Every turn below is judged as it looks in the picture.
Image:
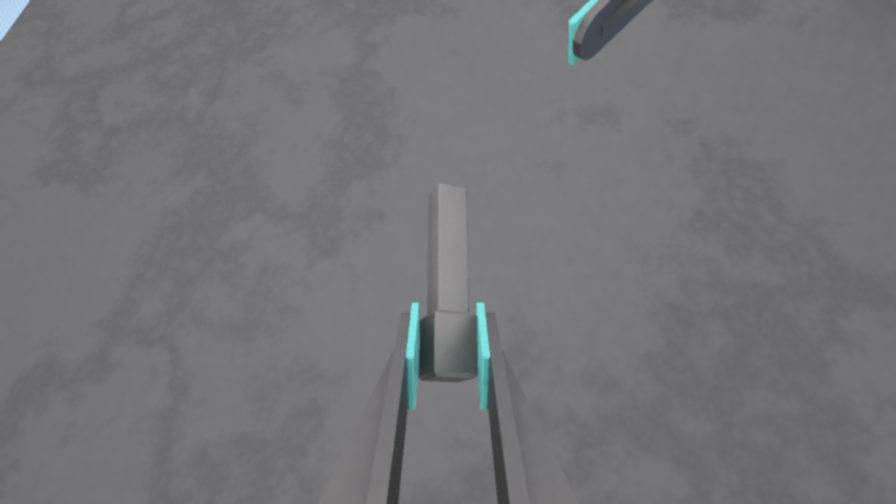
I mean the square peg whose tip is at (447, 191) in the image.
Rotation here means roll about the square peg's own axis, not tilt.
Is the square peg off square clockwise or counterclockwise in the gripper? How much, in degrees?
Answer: 23.2 deg clockwise
